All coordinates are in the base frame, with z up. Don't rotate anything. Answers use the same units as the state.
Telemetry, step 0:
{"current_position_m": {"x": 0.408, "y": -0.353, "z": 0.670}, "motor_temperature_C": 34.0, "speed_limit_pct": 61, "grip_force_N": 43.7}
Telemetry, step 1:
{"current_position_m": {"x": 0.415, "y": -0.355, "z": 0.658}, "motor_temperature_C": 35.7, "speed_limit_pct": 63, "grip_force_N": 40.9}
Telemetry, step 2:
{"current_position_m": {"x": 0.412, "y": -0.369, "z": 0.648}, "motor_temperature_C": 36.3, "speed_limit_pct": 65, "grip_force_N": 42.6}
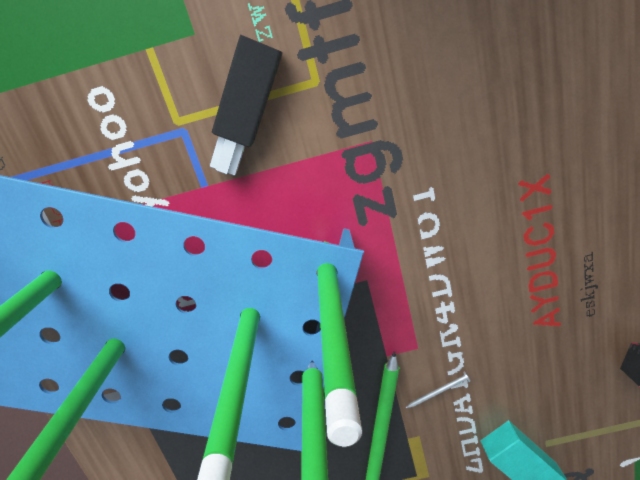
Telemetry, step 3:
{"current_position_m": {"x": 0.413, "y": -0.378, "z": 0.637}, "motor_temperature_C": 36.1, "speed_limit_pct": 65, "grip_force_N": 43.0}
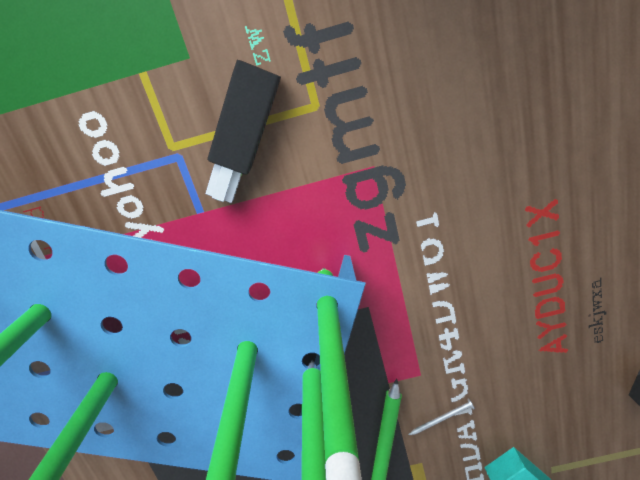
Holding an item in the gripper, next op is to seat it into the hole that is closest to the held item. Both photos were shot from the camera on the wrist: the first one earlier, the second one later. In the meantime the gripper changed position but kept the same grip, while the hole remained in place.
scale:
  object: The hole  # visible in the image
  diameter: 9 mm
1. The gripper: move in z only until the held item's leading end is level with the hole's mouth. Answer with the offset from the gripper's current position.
{"x": 0.000, "y": 0.000, "z": 0.000}
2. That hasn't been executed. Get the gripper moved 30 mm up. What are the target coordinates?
{"x": 0.413, "y": -0.378, "z": 0.667}
